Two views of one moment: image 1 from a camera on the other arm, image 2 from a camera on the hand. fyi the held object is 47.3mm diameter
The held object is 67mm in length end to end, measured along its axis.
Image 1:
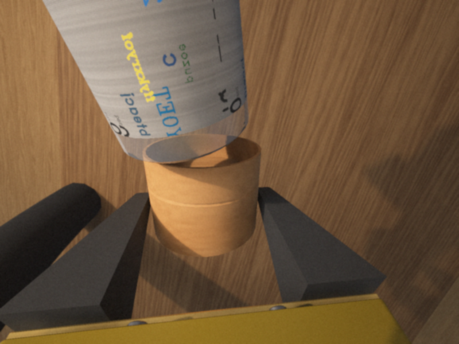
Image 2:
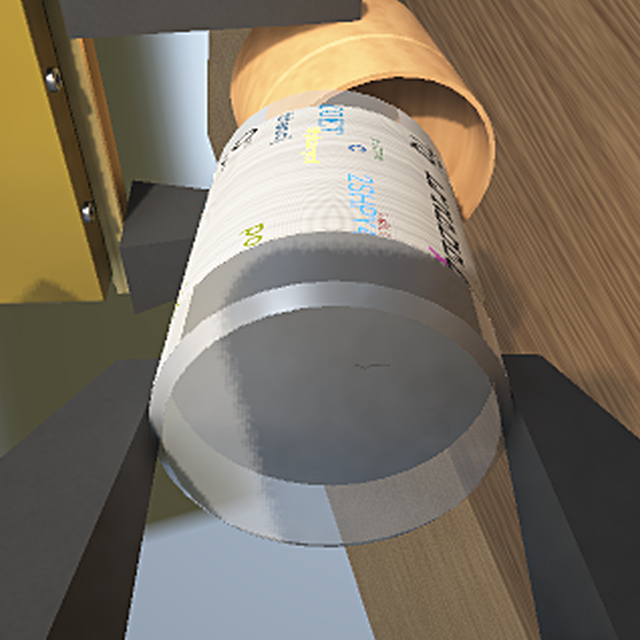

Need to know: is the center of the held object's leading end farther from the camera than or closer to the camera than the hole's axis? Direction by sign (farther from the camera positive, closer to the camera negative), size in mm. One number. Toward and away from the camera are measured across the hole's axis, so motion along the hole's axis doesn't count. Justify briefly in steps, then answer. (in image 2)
Image 2: leading end at [333, 201], hole at [384, 182]
Image 1: leading end at [187, 128], hole at [203, 146]
Let g be the gap along the axis, d the offset away from image 2's camera, and s the offset to the right in image 2
s ≈ -11.4 mm
In image 2 it looks -1.4 mm out along the axis: 0.65 g + 0.76 d + 0.04 s = -1.4
In image 1 it looks 7.0 mm out along the axis: 0.96 g + 0.11 d + 0.26 s = 7.0
Solving: g = 11.7 mm, d = -11.2 mm
Answer: -11.2
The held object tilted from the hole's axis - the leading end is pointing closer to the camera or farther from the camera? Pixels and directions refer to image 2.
farther
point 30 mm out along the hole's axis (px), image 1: [200, 76]
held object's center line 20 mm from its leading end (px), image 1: [171, 73]
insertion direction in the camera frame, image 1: [-0.01, 0.92, 0.40]
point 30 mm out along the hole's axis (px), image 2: [430, 271]
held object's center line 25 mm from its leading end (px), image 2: [334, 267]
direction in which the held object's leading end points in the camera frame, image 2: [-0.09, -0.58, 0.81]
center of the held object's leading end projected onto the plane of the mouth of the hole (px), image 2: [319, 168]
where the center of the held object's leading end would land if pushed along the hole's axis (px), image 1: [189, 157]
